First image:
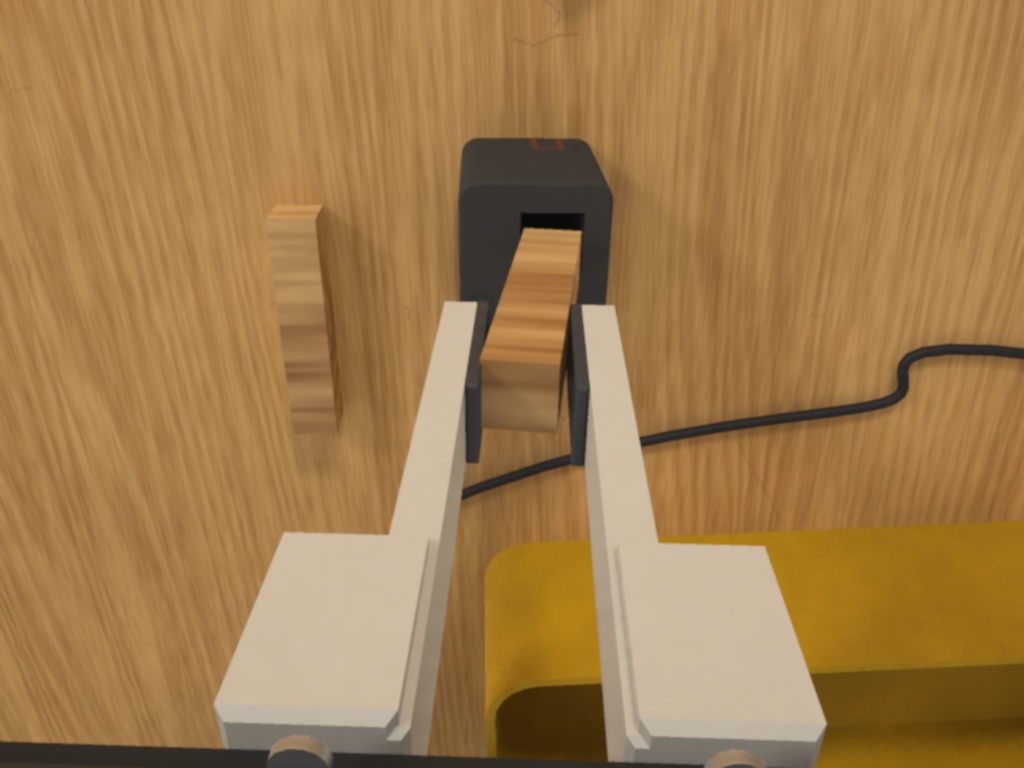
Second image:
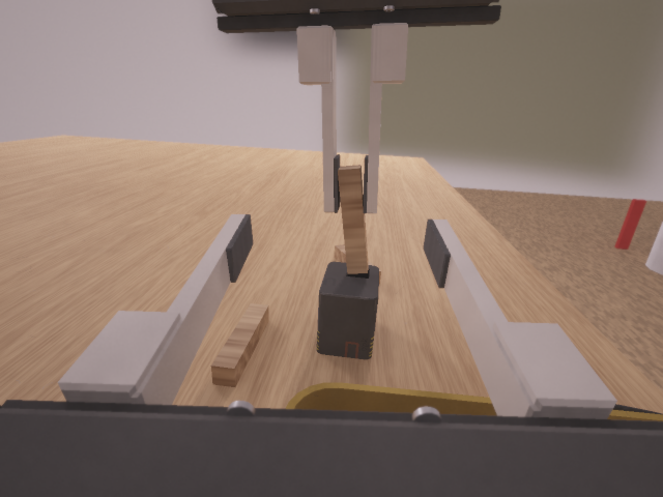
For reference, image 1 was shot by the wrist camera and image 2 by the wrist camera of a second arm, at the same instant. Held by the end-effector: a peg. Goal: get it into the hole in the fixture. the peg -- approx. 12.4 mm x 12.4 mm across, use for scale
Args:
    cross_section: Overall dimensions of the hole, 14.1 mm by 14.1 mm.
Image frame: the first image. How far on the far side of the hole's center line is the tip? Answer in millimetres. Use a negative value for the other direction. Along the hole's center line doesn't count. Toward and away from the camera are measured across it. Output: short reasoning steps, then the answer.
The first image: tip at (551, 256), hole at (551, 243)
The second image: tip at (358, 269), hole at (358, 272)
Let g be the gap along the axis, d the offset away from the first image's camera, and s the offset to the right in the first image
s ≈ -0.6 mm
In the first image it looks 2.8 mm out along the axis: 0.34 g + 0.94 d = 2.8
In the second image it looks 2.0 mm out along the axis: 0.9 g - 0.42 d + 0.09 s = 2.0
Solving: g = 3.1 mm, d = 1.8 mm
=> 1.8
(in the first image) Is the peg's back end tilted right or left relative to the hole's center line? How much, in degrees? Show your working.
Tip at (551, 256)
50 mm back along its center line: (527, 358)
If it were straight, that would be at (573, 359)
The difference has a component of 44.2 px left
At about 5.87 px/mm, that's 44.2 / 5.87 = 7.5 mm
Its back end leans asin(7.5 / 50) = 9° that way, so its tip points right
=> Left, 9 degrees
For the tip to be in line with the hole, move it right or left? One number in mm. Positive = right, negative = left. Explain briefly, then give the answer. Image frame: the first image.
Tip at (551, 256), hole at (551, 243)
Gap along the axis ≈ 3.2 mm
Pushed straight in, it lands at (550, 251)
Its miss has a component of 2.5 px left
Scale that way ≈ 4.48 px/mm
Offset = 2.5 / 4.48 = 0.6 mm
=> 0.6
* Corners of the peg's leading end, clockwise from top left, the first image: (524, 228), (581, 231), (578, 284), (523, 281)
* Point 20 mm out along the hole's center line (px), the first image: (558, 276)
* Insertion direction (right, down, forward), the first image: [-0.03, -0.48, 0.88]
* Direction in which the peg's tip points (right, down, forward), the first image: [0.12, -0.48, 0.87]
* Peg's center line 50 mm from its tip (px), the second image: (351, 190)
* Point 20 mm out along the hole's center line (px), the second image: (360, 243)
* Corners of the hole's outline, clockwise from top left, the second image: (348, 266), (369, 268), (368, 278), (346, 276)
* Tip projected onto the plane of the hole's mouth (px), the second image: (357, 273)
